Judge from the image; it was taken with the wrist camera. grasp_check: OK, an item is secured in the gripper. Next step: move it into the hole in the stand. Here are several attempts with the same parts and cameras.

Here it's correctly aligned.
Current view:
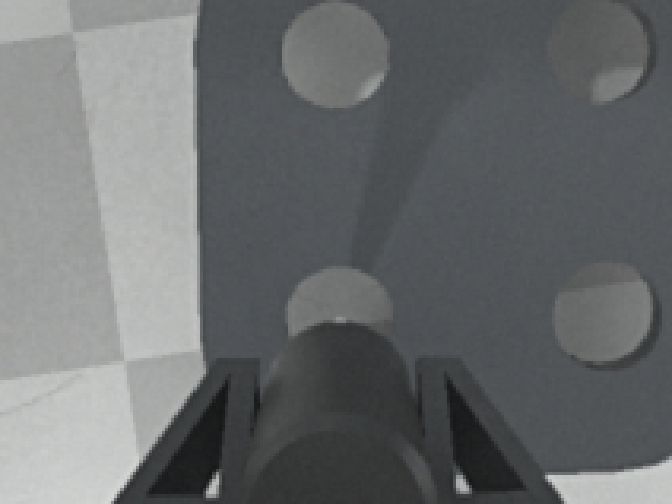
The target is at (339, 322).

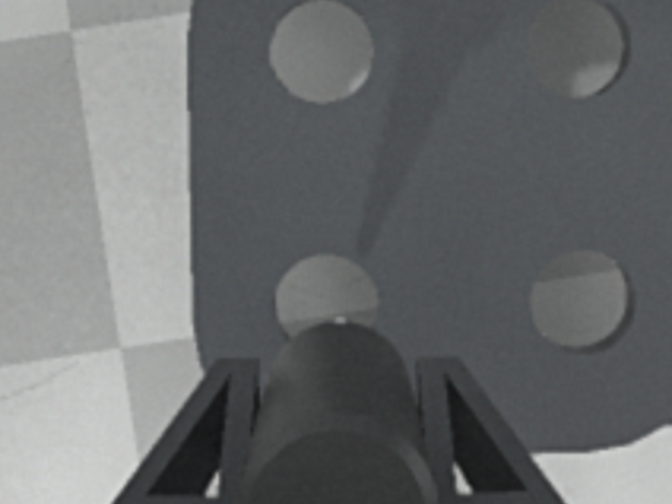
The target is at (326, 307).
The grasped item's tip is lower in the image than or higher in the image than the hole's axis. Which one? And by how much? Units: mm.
Lower, 0.7 mm
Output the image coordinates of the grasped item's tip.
(339, 325)

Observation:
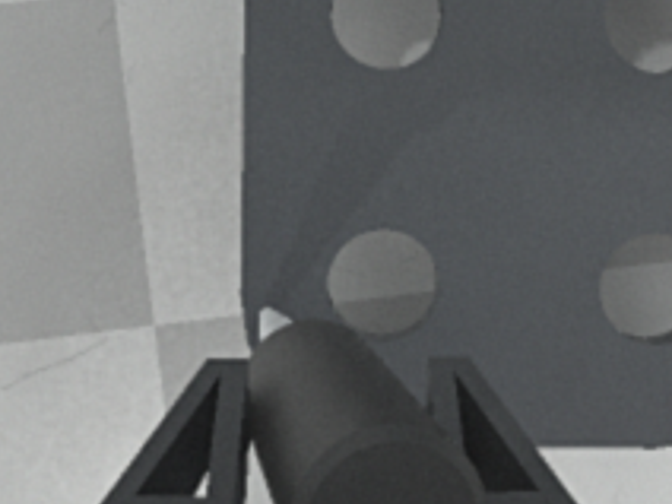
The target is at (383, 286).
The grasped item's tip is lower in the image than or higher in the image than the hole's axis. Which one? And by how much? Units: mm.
Lower, 3.8 mm
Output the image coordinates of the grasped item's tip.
(267, 315)

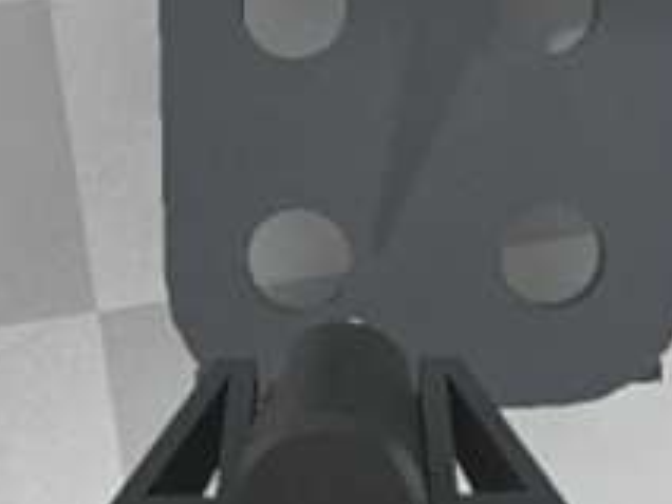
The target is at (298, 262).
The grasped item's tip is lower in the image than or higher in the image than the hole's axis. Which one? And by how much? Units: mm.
Lower, 7.1 mm
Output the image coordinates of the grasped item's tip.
(353, 326)

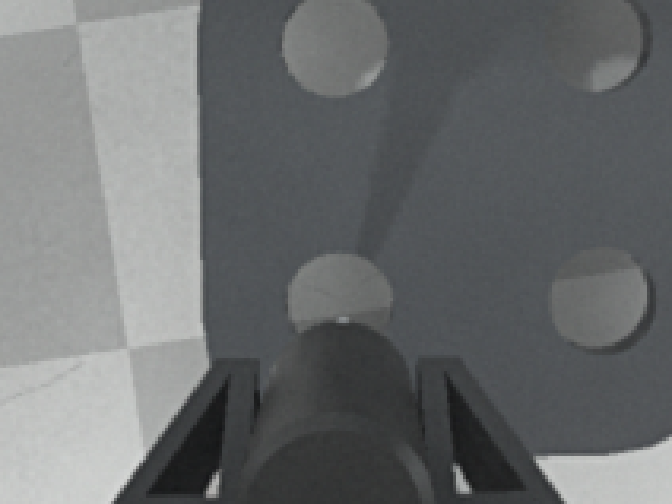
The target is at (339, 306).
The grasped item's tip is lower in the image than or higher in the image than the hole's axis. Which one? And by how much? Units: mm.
Lower, 1.6 mm
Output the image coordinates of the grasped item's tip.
(343, 325)

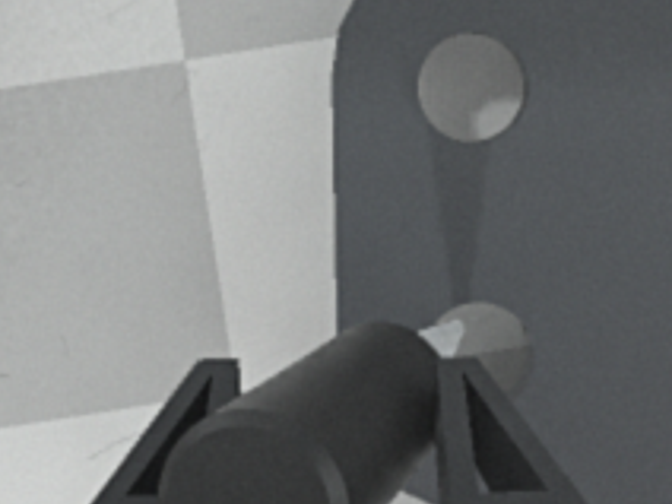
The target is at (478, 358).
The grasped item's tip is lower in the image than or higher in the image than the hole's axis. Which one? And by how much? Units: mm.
Higher, 4.5 mm
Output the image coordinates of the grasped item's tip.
(457, 328)
